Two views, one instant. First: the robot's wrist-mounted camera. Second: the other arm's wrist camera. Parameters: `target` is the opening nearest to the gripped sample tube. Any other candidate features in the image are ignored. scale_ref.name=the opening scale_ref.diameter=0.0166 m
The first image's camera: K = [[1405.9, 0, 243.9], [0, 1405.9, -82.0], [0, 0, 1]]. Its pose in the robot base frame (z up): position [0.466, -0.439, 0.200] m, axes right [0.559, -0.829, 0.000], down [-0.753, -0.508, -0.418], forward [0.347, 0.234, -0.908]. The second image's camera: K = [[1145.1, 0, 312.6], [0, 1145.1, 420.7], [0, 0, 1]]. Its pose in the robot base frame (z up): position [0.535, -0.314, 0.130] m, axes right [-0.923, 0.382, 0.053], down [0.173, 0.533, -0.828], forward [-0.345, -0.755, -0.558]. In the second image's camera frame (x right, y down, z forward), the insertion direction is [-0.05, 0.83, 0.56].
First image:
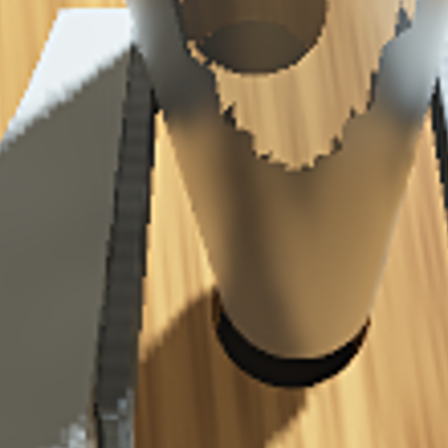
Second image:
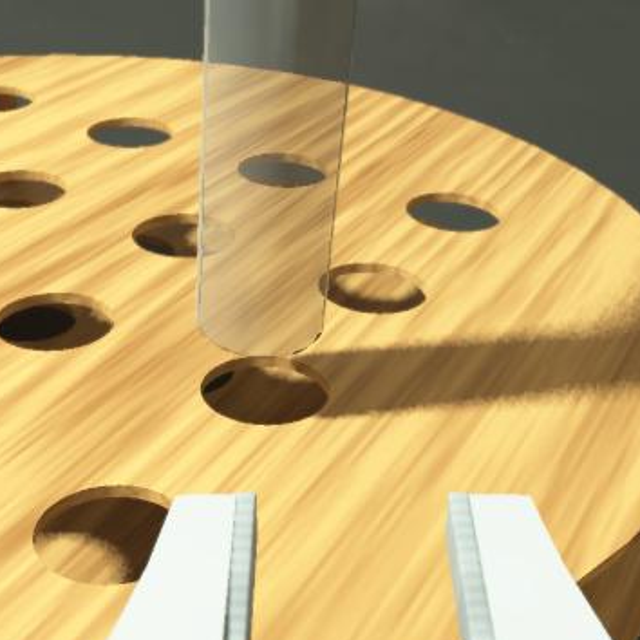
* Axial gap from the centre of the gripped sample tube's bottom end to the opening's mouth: 9.3 mm
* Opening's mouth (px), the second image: (265, 388)
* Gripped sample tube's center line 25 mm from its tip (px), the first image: (296, 221)
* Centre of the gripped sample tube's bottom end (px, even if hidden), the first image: (298, 277)
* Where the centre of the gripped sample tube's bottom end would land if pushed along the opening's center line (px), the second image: (257, 391)
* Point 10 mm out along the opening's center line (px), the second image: (267, 320)

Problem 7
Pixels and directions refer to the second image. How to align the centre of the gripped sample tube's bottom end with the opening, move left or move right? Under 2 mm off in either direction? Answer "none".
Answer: none

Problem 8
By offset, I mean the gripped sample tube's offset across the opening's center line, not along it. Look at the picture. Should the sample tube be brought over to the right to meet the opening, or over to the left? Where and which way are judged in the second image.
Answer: right

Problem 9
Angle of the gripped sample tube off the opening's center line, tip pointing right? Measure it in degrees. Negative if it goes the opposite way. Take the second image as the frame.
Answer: -2

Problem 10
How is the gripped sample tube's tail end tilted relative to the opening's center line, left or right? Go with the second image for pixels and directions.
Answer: Right
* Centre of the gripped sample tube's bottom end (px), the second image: (259, 327)
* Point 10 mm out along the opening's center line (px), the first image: (294, 287)
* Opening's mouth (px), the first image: (291, 304)
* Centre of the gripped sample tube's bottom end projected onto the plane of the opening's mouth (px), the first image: (295, 293)

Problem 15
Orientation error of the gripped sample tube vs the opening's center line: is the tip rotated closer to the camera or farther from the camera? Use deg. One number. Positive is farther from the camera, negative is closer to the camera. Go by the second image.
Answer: +1

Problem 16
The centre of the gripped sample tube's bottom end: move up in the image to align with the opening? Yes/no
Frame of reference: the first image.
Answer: No

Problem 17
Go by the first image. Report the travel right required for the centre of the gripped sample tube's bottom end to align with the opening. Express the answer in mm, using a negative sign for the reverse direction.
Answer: -0.4
